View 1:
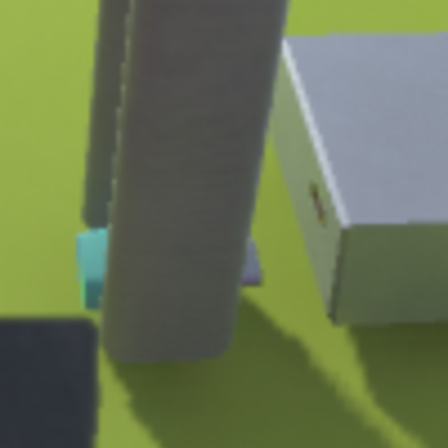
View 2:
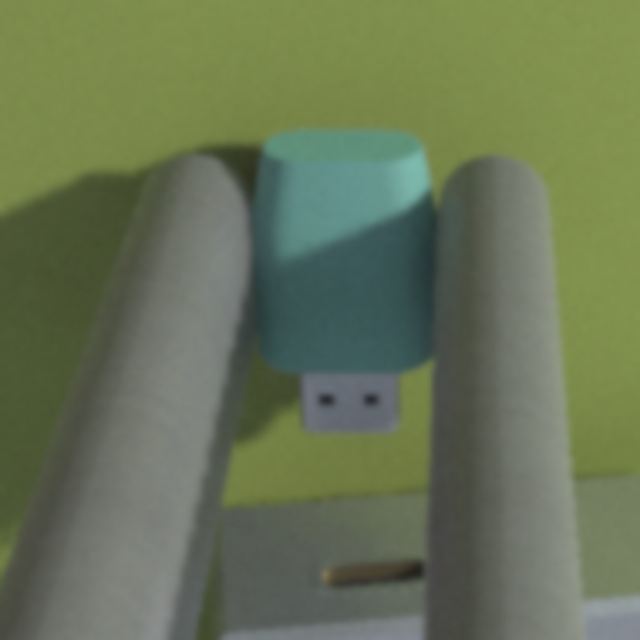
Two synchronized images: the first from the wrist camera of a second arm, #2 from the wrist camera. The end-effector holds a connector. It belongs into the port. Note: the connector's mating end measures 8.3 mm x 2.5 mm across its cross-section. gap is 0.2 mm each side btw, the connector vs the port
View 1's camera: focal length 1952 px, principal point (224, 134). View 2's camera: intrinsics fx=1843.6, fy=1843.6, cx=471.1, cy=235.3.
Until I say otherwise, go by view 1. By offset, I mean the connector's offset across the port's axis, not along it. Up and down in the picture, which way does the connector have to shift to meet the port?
Up

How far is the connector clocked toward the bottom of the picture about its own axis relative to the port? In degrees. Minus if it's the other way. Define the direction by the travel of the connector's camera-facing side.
+8

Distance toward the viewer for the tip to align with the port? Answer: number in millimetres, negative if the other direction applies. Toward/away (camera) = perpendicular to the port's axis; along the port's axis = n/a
+5.1

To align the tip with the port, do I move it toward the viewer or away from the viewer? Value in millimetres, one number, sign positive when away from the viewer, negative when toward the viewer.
-5.1
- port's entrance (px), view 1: (318, 203)
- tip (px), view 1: (257, 262)
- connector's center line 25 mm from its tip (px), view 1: (82, 271)
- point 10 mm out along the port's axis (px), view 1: (248, 206)
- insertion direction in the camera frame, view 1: [0.98, -0.03, 0.18]
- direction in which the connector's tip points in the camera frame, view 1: [0.99, -0.04, 0.17]
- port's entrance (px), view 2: (377, 573)
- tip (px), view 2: (350, 426)
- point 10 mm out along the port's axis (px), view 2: (374, 470)
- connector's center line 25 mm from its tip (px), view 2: (343, 148)
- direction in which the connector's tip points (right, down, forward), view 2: [-0.01, 0.90, 0.44]
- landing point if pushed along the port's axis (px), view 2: (353, 505)
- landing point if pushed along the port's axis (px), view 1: (312, 260)
